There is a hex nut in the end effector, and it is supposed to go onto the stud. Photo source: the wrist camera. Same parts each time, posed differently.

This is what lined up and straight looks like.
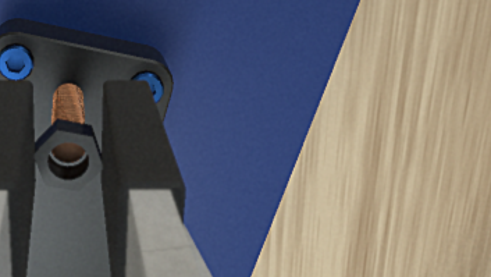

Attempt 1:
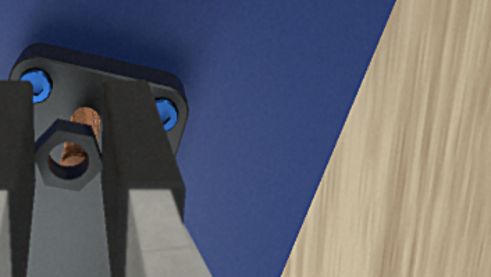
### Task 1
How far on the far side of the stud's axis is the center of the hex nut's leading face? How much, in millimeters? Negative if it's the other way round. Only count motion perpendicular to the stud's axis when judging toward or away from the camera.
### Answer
-4.7
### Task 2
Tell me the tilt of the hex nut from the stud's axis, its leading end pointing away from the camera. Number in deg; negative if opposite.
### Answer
0
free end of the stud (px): [76, 170]
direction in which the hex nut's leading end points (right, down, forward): [-0.03, -0.42, 0.91]

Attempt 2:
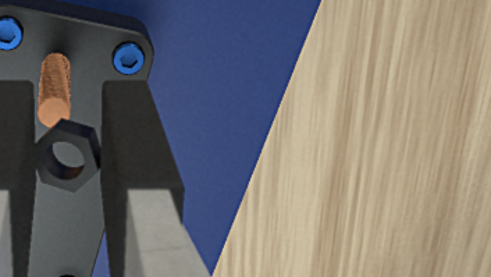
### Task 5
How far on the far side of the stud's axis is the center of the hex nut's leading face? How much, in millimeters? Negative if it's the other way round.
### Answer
0.8
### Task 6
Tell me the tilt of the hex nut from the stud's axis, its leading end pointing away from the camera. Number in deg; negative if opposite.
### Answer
4
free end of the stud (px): [53, 113]
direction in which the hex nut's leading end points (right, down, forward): [0.23, -0.39, 0.89]

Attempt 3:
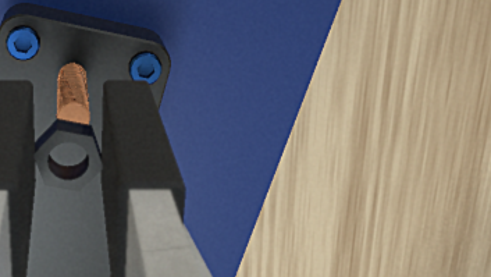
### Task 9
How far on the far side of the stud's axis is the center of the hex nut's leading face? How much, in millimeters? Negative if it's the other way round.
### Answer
1.1
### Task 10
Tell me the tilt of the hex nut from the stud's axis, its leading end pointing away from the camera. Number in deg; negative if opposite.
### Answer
0
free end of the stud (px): [73, 119]
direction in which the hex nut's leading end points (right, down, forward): [-0.03, -0.42, 0.91]

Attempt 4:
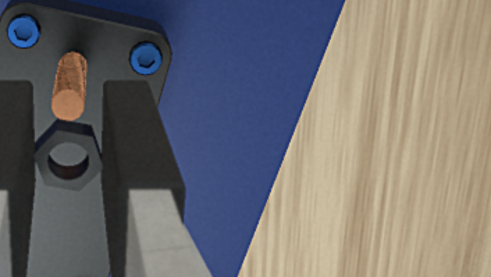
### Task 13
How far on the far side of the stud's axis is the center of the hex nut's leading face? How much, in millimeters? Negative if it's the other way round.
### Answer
3.1
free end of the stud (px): [67, 105]
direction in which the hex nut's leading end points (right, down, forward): [-0.03, -0.42, 0.91]

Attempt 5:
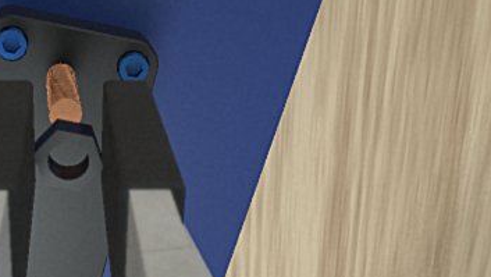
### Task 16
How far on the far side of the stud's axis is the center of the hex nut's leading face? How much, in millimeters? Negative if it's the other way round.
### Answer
2.1
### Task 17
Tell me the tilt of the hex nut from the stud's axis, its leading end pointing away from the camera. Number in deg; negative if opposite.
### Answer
-2
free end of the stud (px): [65, 115]
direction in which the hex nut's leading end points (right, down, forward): [-0.03, -0.42, 0.91]

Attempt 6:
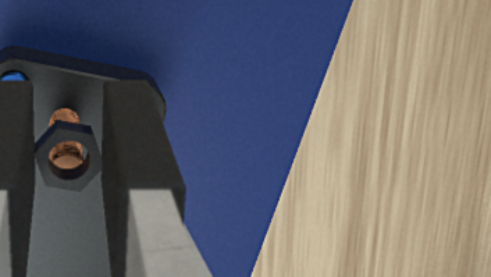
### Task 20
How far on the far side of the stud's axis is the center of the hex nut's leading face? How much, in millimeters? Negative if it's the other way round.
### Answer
-4.5
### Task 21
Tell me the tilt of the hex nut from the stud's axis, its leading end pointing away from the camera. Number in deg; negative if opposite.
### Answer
3
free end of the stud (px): [67, 170]
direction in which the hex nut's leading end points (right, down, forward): [-0.08, -0.34, 0.94]

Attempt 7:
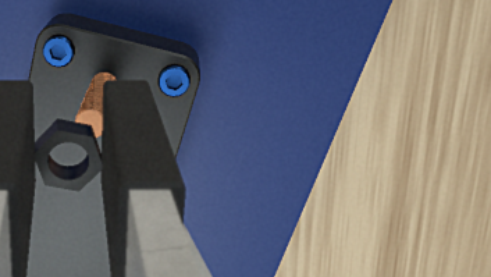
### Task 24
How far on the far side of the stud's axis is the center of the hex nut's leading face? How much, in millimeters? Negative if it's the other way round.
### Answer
-1.6
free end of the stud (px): [90, 124]
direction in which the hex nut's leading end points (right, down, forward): [-0.03, -0.42, 0.91]
